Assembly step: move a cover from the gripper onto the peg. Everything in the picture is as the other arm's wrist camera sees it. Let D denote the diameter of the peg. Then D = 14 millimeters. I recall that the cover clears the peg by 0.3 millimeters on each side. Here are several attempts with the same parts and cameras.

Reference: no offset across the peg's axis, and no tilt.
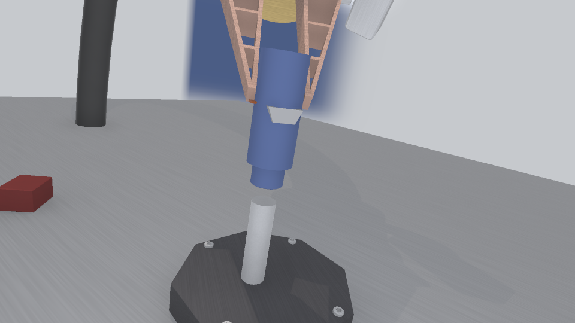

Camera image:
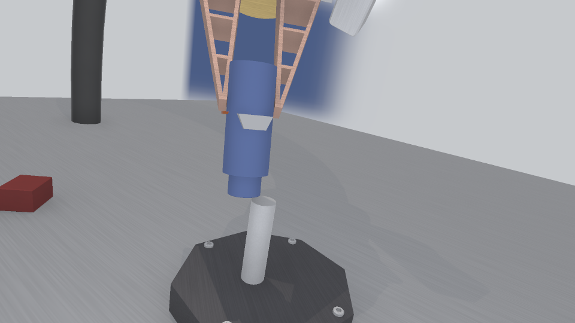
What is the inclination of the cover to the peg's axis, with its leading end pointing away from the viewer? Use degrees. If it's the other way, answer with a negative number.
-9

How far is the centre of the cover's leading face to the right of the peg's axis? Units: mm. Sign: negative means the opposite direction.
-11.5
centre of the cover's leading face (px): [243, 194]
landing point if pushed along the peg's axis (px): [243, 198]

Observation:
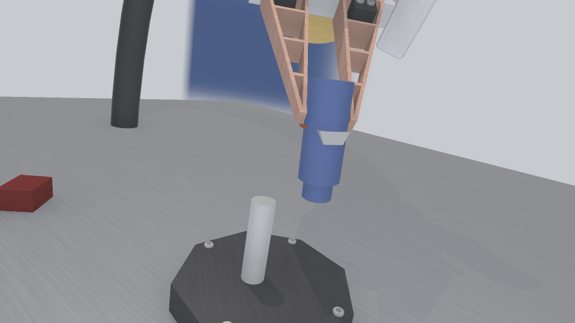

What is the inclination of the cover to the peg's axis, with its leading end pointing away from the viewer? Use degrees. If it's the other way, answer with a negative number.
1

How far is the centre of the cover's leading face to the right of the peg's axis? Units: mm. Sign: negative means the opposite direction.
29.9
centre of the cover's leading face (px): [316, 197]
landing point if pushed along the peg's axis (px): [316, 198]

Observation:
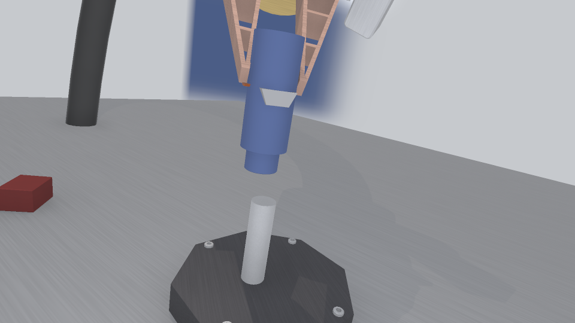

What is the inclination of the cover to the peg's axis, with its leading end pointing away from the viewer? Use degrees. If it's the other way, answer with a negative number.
0

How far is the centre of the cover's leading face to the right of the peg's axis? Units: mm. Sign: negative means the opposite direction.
-4.3
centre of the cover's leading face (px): [260, 168]
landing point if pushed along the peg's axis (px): [256, 199]

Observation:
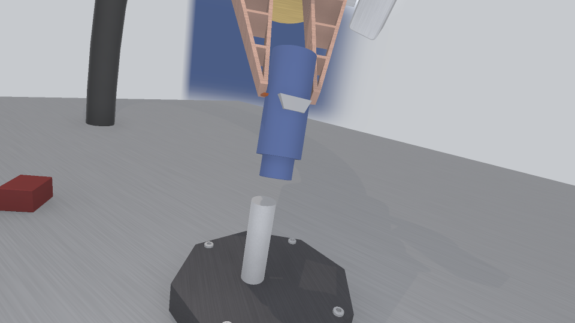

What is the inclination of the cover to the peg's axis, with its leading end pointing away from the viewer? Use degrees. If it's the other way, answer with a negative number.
-17

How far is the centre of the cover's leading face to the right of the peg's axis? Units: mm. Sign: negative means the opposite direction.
4.4
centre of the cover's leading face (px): [275, 177]
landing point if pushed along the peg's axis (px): [271, 201]

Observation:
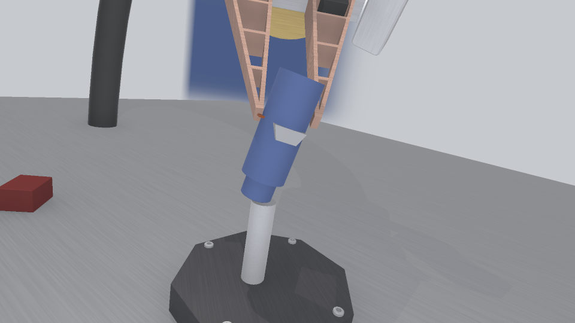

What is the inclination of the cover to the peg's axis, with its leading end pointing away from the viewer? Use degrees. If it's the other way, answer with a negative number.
-1

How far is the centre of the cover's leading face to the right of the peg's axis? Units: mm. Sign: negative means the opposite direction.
-5.0
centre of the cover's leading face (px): [255, 195]
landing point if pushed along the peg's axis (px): [255, 198]

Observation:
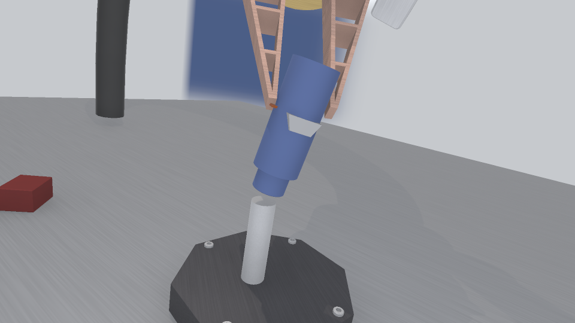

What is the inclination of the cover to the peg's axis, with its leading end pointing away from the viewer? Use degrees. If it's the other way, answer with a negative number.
-1

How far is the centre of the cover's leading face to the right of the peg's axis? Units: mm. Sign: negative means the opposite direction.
1.3
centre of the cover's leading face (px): [268, 189]
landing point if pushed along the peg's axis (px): [265, 204]

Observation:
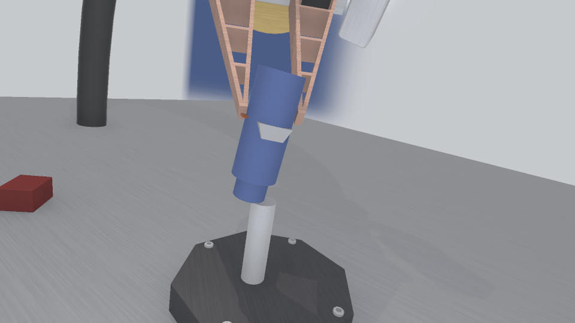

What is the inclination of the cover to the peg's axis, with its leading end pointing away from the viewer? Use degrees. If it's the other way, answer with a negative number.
-1

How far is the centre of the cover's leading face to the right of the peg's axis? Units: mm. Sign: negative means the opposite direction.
-8.8
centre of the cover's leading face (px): [248, 196]
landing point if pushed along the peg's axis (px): [248, 198]
